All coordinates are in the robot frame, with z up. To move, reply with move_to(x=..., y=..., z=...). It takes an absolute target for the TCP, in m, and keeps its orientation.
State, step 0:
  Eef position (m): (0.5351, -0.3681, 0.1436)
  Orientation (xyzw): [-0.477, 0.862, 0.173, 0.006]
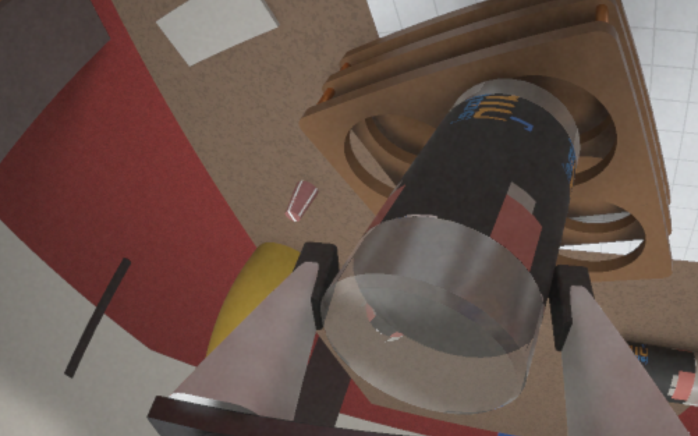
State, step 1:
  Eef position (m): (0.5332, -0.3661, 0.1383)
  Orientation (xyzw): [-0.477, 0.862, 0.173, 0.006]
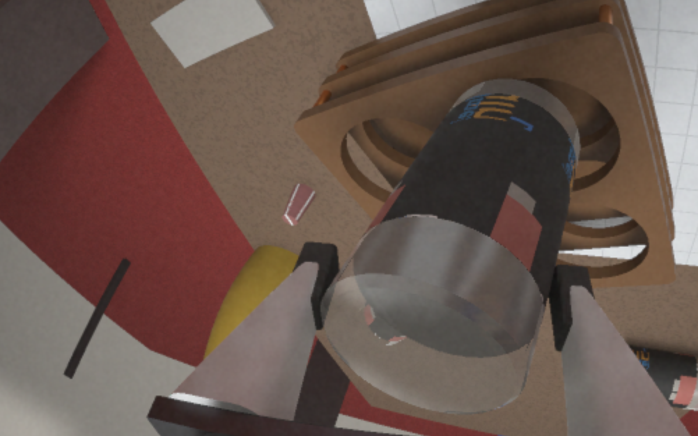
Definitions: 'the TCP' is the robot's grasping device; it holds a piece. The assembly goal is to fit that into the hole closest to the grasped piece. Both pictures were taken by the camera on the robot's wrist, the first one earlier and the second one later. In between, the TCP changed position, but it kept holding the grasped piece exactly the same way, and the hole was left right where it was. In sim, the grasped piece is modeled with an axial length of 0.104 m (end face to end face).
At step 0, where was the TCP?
(0.5351, -0.3681, 0.1436)
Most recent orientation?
[-0.477, 0.862, 0.173, 0.006]
